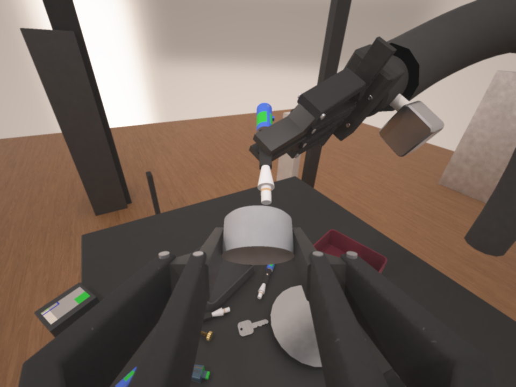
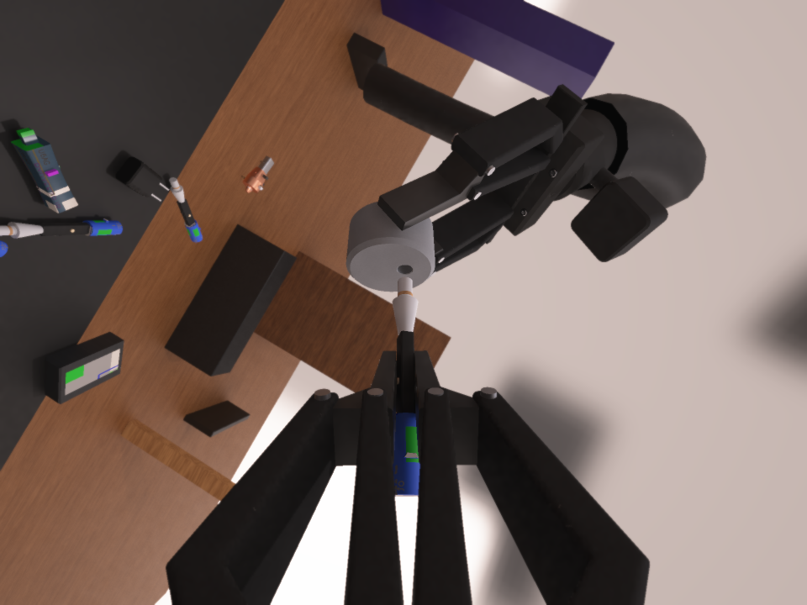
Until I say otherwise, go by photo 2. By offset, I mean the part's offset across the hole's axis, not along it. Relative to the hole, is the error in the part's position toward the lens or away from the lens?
Toward the lens

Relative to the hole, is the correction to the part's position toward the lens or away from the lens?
Away from the lens
